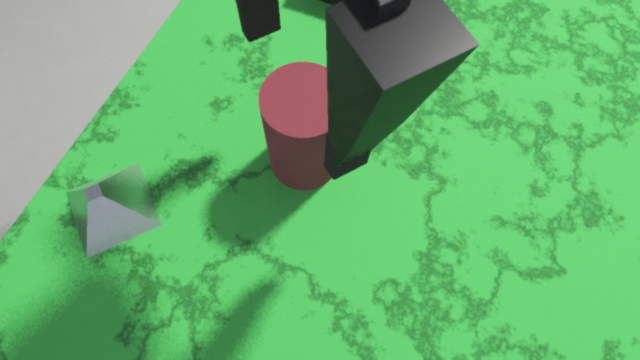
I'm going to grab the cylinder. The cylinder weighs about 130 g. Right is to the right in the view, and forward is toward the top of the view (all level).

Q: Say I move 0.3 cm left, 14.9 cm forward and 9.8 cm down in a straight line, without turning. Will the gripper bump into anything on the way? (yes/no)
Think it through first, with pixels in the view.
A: Path of the gripper's tip: [301, 92] to [302, 8]
Height above the table: 8.7 cm to -1.1 cm
After 2.5 cm, a finger hits the cylinder at [324, 133].
Answer: yes
